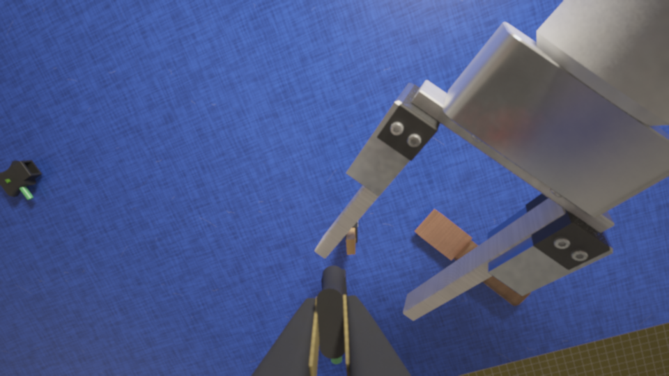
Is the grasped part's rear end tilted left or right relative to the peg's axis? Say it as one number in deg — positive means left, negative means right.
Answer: -1
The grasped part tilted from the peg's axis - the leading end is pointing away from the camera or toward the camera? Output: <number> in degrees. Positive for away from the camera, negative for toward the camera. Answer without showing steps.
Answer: 6
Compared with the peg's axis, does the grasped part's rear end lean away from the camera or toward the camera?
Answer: toward
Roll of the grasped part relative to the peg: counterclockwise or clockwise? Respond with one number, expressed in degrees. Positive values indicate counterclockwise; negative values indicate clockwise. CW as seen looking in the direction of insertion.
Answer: 0
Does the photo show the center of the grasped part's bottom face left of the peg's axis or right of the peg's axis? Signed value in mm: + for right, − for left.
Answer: -6
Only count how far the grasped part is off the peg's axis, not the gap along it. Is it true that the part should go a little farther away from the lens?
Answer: Yes
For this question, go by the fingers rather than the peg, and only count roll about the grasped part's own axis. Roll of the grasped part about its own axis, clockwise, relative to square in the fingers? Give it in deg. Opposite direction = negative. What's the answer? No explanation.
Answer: 0
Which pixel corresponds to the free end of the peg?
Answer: (350, 247)
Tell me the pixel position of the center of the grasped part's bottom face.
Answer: (335, 285)
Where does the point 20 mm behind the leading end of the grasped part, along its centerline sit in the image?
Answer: (332, 308)
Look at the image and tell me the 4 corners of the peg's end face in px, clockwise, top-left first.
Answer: (346, 239), (354, 239), (355, 254), (347, 254)
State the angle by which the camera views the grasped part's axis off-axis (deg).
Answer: 23
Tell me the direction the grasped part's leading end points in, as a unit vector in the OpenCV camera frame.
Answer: [0.05, -0.08, 1.00]
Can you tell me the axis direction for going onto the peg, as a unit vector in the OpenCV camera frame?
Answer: [0.07, -0.18, 0.98]
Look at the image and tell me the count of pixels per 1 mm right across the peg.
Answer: 1.6
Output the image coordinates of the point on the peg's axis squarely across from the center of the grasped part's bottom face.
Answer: (347, 301)
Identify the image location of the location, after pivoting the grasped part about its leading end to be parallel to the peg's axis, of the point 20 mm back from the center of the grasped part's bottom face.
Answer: (331, 313)
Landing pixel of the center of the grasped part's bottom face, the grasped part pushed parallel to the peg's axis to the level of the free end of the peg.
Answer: (342, 235)
